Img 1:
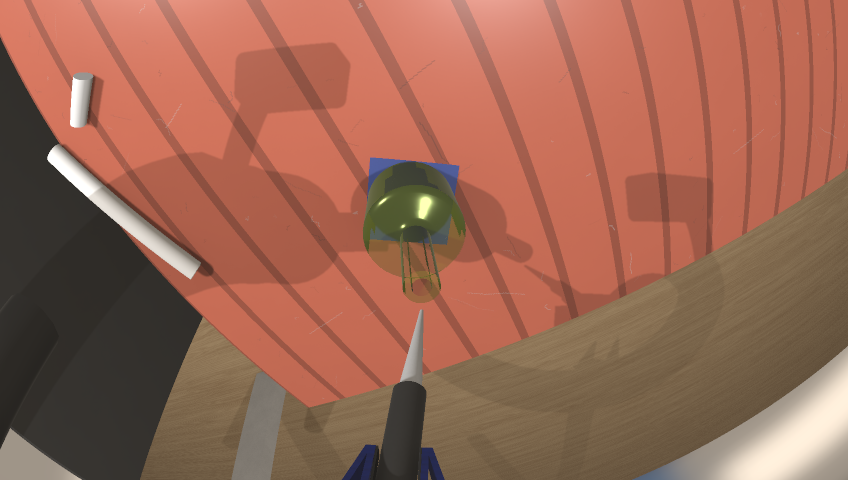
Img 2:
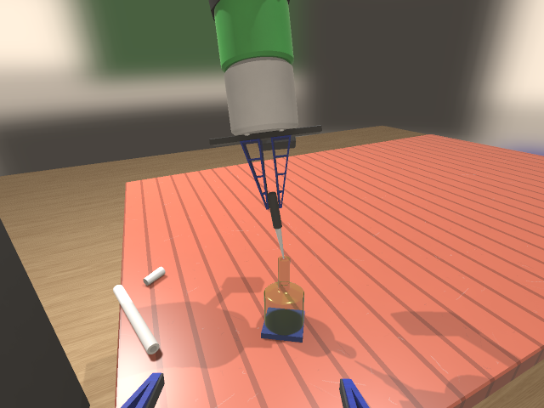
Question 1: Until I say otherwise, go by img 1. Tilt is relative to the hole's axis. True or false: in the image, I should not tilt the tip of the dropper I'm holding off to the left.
False
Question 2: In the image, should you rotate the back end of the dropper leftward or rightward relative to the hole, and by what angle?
Rightward, 9°
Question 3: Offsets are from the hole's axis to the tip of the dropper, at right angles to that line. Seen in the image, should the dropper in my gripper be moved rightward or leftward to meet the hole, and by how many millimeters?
Rightward, 1 mm
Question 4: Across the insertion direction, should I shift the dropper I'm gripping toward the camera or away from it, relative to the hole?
I should shift it toward the camera.
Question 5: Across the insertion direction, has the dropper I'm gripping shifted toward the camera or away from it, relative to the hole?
It has shifted away from the camera.
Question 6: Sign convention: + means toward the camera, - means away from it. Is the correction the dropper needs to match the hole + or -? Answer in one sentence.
The correction is +.
